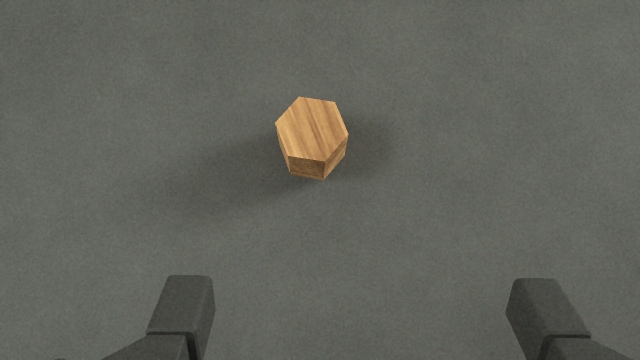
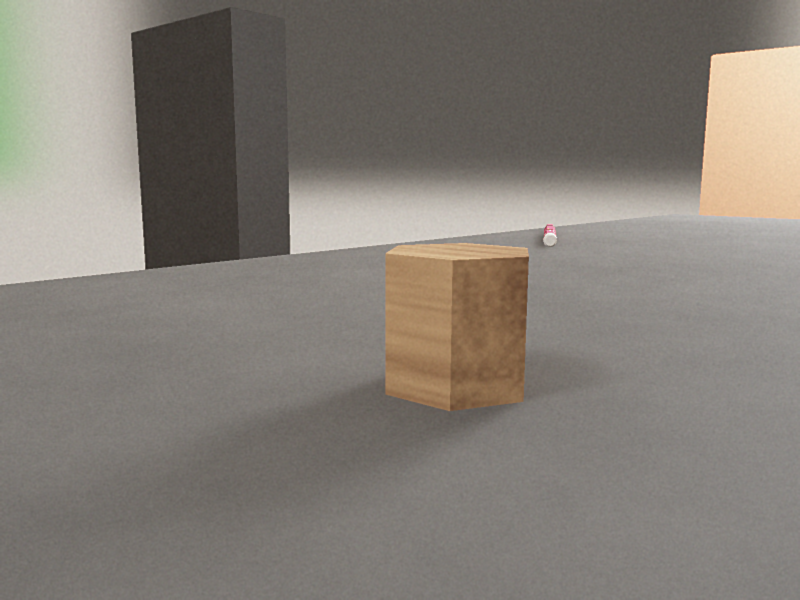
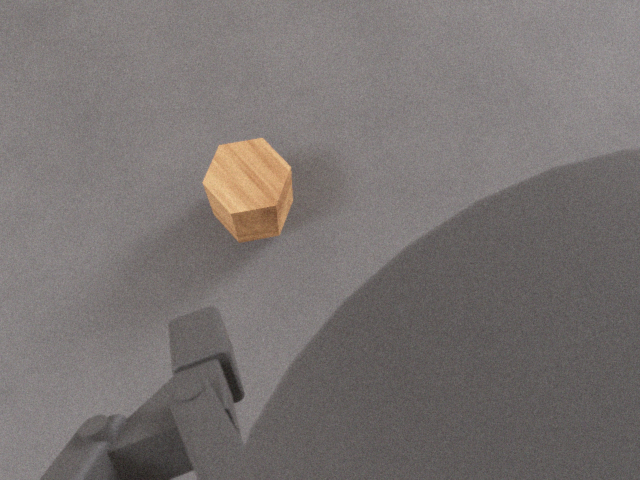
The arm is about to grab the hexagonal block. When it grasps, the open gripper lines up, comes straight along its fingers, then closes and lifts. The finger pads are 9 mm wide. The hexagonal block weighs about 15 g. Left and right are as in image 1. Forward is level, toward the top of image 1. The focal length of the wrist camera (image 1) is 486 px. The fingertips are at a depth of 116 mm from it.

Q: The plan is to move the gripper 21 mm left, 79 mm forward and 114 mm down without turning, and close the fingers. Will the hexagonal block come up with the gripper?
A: Yes
